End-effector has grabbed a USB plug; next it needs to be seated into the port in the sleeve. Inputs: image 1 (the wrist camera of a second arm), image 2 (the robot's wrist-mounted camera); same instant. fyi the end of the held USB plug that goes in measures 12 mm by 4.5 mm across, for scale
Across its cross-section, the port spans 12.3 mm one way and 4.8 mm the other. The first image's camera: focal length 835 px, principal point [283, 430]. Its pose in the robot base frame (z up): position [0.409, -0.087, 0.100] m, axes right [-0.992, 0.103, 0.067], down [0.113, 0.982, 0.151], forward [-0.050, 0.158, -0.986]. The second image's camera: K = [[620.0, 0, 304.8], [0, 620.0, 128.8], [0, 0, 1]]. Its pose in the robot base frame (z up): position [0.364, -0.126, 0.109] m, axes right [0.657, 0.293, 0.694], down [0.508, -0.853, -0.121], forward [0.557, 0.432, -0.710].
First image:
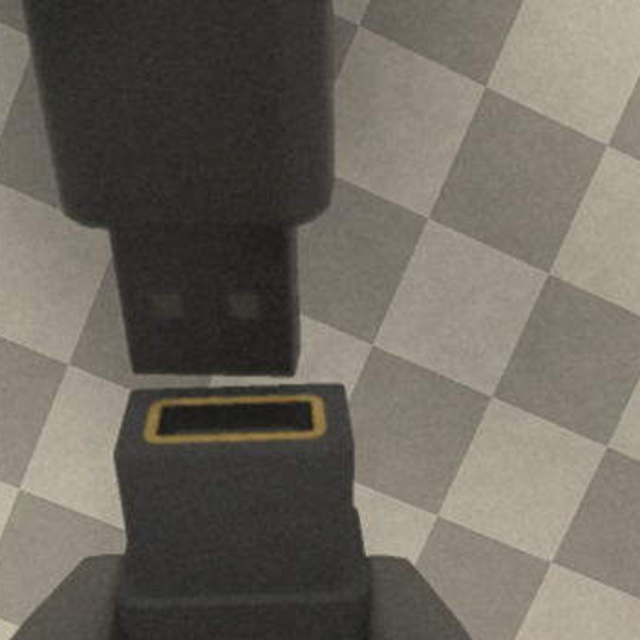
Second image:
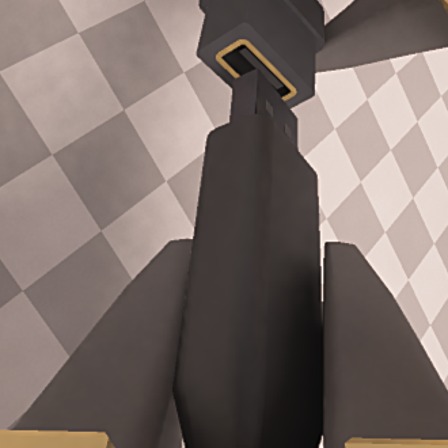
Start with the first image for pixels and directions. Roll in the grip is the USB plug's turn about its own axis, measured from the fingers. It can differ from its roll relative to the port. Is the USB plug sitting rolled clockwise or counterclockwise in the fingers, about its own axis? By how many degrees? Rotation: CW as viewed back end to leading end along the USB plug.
counterclockwise, 29°

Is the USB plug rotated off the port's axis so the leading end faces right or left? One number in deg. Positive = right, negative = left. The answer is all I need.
+1

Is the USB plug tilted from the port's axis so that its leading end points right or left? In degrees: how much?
right, 1°

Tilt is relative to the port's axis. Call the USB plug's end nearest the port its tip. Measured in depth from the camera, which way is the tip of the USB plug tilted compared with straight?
Away from the camera

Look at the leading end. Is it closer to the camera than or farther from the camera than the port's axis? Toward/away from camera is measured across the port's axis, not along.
closer

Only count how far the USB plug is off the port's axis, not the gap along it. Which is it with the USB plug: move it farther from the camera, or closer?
Move it farther from the camera, 1.6 mm.

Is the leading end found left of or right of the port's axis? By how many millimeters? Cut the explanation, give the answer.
left, 1.1 mm

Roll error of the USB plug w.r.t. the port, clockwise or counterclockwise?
clockwise
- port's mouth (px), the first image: [235, 418]
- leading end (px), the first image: [217, 362]
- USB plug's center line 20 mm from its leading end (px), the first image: [189, 72]
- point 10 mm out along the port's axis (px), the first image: [228, 301]
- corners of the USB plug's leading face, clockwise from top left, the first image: [146, 346], [301, 348], [295, 379], [130, 376]
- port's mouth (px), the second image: [257, 74]
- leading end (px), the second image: [266, 99]
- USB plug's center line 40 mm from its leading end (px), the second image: [255, 350]
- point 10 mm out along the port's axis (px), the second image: [252, 118]
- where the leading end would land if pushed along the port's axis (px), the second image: [269, 73]
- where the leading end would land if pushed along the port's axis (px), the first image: [223, 430]

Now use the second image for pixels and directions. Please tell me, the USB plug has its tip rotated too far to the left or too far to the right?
Too far to the left.

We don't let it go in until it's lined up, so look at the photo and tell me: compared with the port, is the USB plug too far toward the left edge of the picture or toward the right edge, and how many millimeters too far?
Toward the right edge, 1.9 mm
